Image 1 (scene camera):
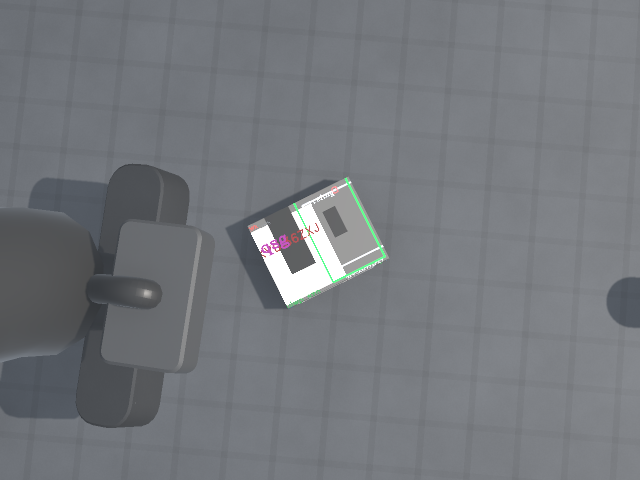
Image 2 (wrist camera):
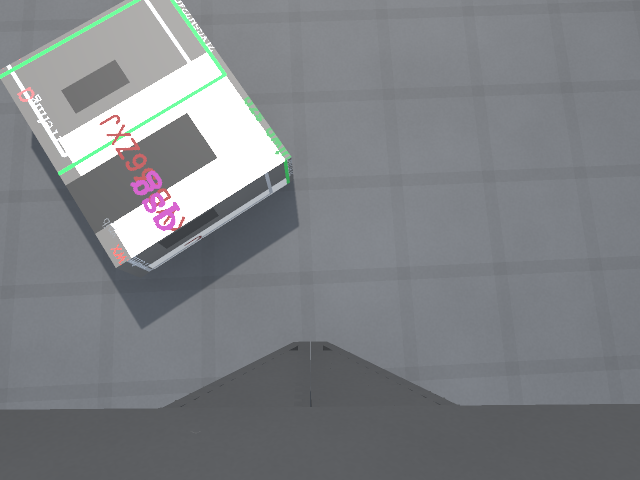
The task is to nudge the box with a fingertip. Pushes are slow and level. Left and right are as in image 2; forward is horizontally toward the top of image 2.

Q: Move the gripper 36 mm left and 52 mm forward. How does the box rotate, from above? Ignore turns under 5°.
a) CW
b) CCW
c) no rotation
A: c

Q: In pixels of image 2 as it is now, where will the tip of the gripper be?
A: [188, 185]
